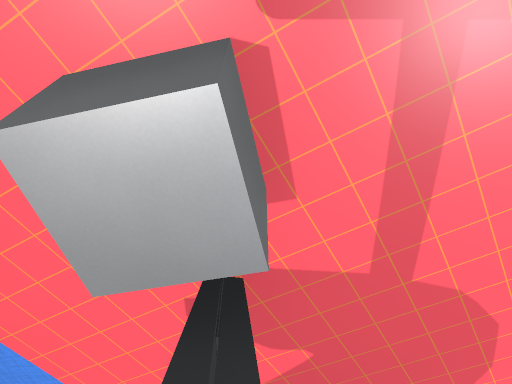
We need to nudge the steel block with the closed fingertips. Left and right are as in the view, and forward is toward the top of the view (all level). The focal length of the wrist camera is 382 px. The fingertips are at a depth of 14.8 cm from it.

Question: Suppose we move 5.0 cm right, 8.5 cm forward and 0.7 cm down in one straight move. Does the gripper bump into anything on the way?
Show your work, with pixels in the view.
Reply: Path of the gripper's tip: [224, 286] to [393, 56]
Height above the table: 0.5 cm to -0.2 cm
After 3.5 cm, a finger hits the steel block at [231, 275].
Answer: Yes.
